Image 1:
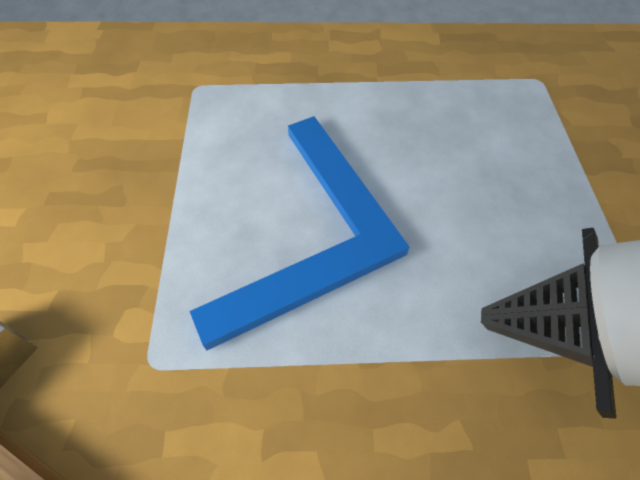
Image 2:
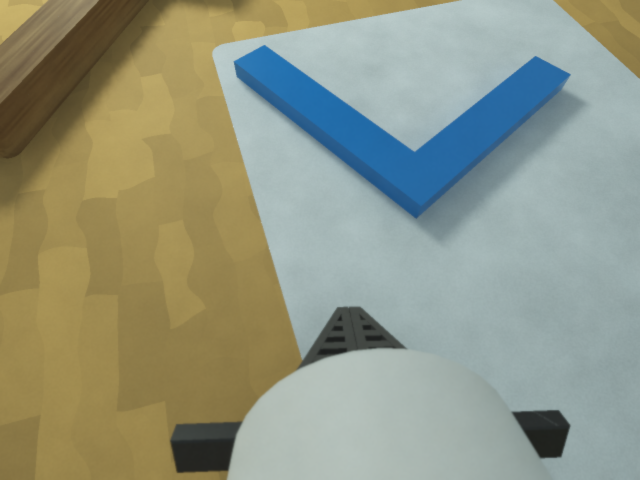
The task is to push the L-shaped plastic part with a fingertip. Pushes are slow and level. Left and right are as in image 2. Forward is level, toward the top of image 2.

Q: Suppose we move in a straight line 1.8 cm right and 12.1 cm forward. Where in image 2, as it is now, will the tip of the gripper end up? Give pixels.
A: (374, 103)

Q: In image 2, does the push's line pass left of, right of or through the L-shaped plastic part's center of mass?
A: Left of it

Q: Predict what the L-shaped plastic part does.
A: It slides, and turns clockwise by about 15° (seen from above).

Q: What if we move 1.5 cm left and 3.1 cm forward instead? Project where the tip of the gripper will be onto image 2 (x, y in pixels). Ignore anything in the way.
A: (311, 248)
